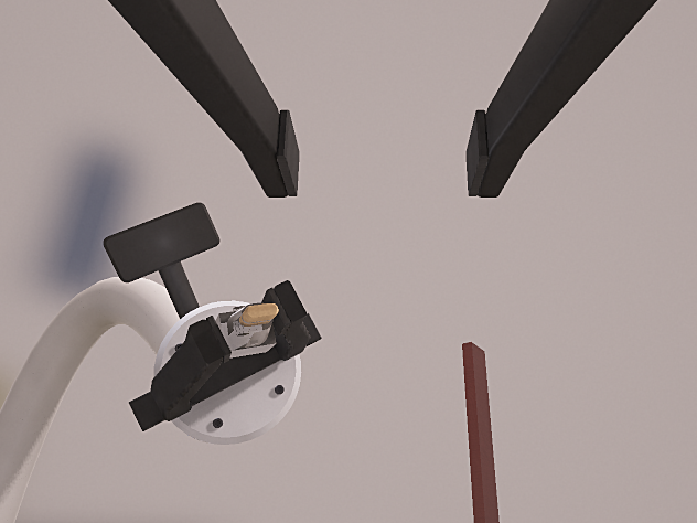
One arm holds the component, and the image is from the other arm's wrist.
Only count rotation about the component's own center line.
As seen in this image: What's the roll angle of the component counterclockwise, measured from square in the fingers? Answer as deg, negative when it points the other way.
-17
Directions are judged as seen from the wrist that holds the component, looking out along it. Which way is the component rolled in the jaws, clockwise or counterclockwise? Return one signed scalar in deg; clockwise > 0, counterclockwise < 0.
-17
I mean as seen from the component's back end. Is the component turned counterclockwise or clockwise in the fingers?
Counterclockwise
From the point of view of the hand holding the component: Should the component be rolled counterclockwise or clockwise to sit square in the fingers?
Clockwise
